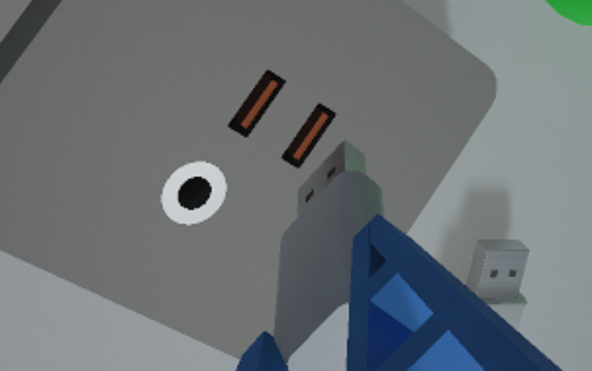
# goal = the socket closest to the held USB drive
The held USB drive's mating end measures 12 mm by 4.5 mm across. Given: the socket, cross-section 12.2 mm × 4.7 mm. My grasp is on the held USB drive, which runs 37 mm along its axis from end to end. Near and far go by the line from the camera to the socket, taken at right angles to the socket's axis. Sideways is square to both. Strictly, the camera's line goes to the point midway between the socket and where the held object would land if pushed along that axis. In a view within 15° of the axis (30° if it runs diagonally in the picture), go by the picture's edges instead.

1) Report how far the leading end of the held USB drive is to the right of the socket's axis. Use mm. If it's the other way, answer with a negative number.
-1.2

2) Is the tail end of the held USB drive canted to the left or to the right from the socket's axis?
Left

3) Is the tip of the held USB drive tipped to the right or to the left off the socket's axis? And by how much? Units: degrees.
21 degrees right

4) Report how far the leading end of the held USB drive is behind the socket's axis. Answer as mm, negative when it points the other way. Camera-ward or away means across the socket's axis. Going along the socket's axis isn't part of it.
-4.0

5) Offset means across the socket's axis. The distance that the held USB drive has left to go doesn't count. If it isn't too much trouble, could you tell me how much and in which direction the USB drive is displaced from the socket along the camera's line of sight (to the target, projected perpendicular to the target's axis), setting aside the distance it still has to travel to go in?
4.0 mm toward the camera
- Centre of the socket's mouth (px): [308, 135]
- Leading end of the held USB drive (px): [331, 171]
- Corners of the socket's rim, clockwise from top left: [318, 102], [337, 113], [299, 169], [280, 158]
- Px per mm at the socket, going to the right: 5.6
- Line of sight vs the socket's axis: 33 degrees
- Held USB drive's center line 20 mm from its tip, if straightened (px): [387, 236]
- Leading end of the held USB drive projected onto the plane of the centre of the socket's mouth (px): [291, 126]
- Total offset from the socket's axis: 4.2 mm
